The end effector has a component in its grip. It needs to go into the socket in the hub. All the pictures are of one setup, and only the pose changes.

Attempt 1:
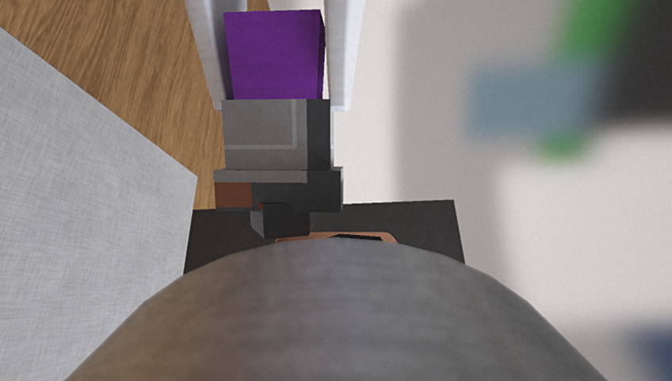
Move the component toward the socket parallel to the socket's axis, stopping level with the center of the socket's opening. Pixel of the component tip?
[285, 242]
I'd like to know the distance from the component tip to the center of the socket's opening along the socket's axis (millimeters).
5.0 mm

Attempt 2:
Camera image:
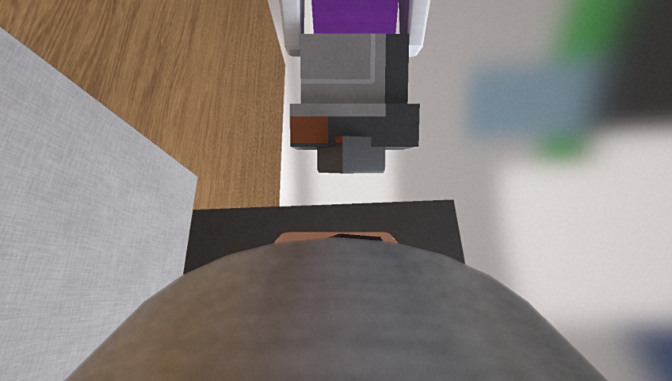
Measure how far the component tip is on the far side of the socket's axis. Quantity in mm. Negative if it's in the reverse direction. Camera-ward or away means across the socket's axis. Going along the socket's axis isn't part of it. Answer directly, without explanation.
0.0
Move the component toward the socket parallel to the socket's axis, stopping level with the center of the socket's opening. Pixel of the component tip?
[352, 242]
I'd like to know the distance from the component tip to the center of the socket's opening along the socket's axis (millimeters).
24.9 mm

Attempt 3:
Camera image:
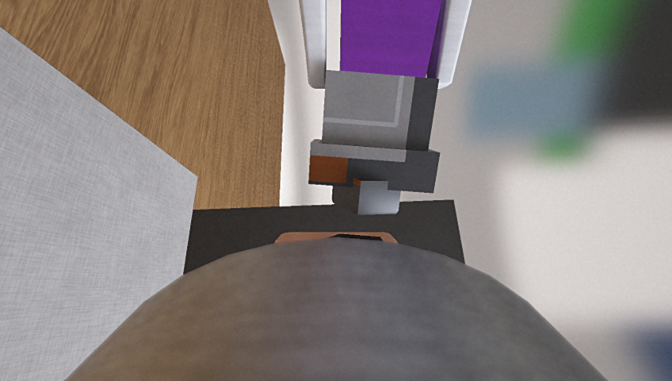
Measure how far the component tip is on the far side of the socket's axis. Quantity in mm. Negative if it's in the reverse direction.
2.4
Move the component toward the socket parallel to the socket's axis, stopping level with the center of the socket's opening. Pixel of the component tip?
[365, 241]
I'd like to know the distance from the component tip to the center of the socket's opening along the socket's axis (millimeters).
13.1 mm

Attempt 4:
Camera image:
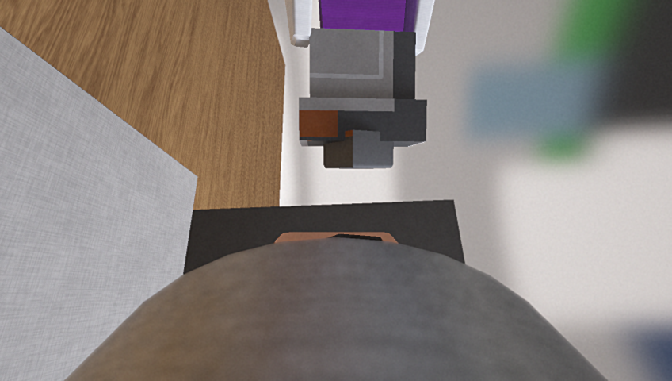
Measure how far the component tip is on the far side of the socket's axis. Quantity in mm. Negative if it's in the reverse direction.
0.2
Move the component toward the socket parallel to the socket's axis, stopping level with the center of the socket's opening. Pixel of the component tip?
[358, 242]
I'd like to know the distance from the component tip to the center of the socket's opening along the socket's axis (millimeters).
26.4 mm

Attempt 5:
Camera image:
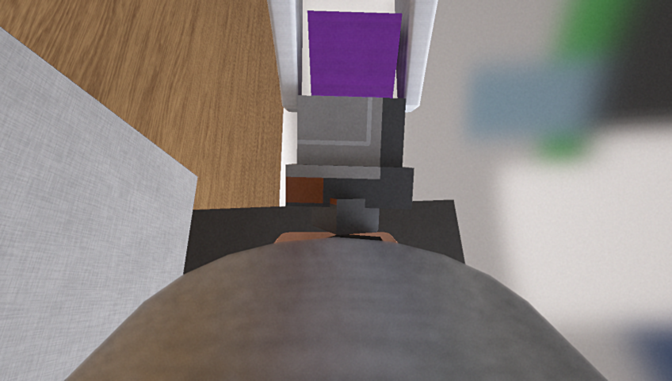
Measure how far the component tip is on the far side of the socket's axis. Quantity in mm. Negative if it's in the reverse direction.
-0.2
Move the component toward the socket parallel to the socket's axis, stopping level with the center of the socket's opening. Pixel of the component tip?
[346, 242]
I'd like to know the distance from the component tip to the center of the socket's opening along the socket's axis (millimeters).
5.8 mm

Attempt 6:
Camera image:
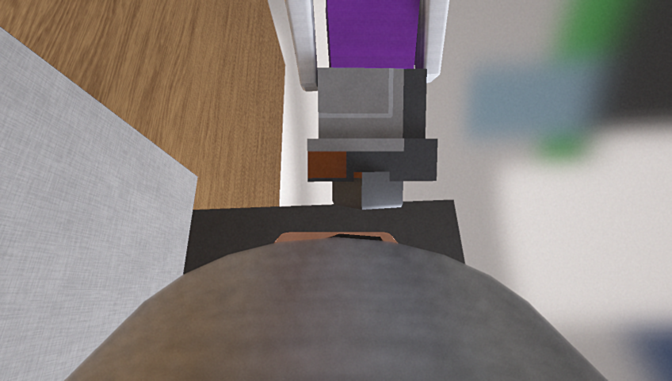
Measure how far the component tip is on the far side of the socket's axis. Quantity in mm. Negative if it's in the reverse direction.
-1.3
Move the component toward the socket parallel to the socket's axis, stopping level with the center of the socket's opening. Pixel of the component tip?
[367, 243]
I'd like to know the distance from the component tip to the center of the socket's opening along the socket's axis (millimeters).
14.0 mm

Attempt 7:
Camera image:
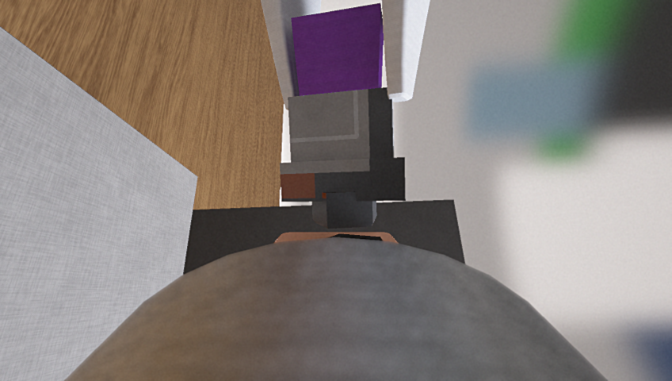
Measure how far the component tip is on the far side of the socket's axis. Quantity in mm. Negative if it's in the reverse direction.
-0.5
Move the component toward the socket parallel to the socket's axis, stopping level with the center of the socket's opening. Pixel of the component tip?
[346, 242]
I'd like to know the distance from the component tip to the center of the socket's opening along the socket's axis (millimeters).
7.4 mm

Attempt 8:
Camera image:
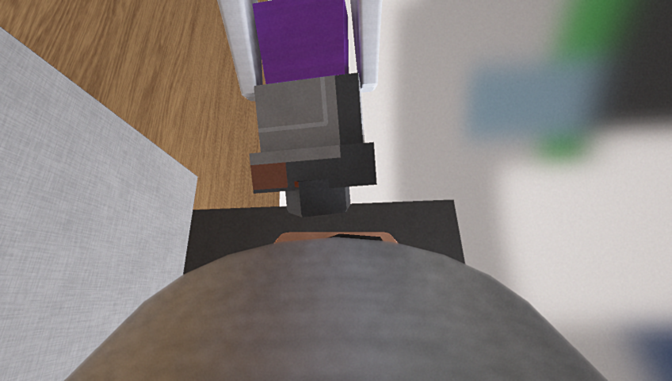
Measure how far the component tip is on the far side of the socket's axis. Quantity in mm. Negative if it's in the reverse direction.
0.2
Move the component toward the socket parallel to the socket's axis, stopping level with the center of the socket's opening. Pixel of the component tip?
[321, 242]
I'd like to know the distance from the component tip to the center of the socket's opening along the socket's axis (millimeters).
11.5 mm
